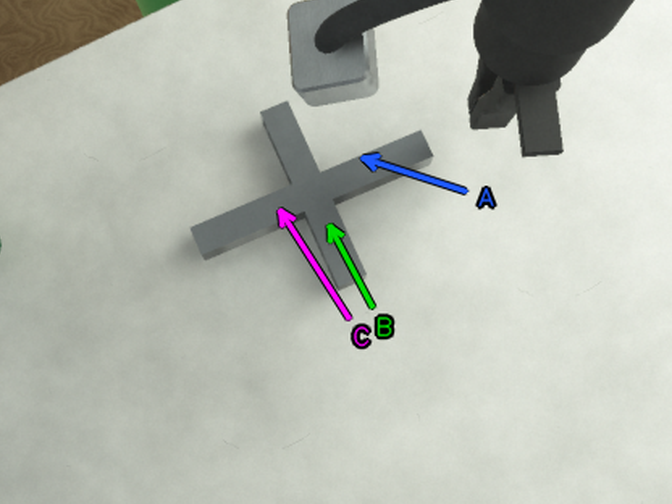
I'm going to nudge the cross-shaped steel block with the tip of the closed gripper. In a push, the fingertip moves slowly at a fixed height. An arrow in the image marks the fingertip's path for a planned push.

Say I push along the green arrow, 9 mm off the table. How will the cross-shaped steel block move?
It slides along with almost no turn.
